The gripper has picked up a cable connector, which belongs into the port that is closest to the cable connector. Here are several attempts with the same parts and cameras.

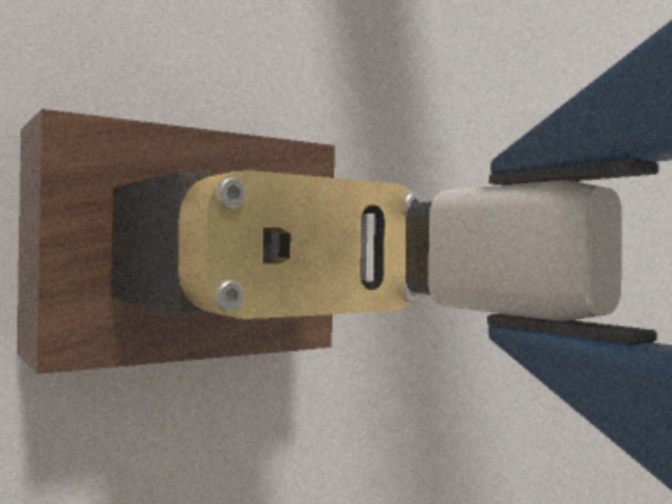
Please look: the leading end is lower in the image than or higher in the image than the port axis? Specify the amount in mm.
0.0 mm
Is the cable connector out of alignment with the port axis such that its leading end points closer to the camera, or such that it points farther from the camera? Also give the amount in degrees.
0.0°
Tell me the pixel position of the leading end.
(416, 248)
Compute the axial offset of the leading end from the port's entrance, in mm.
14.2

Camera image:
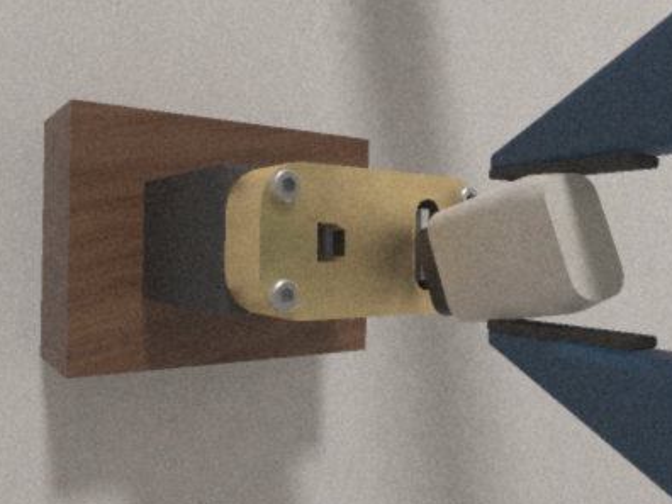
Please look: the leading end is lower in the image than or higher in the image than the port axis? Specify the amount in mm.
6.3 mm lower
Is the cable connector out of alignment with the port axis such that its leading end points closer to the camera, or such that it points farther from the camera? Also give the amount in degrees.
14.9° farther
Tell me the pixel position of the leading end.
(436, 271)
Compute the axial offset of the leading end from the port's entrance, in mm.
3.0

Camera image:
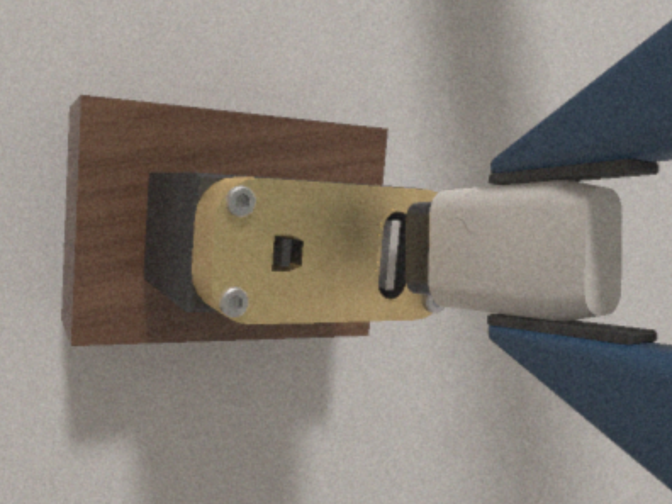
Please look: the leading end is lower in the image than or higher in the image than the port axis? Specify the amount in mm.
2.8 mm higher
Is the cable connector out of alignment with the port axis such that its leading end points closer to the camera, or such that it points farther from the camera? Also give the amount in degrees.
7.5° closer
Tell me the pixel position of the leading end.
(416, 248)
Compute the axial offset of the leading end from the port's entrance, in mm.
8.2
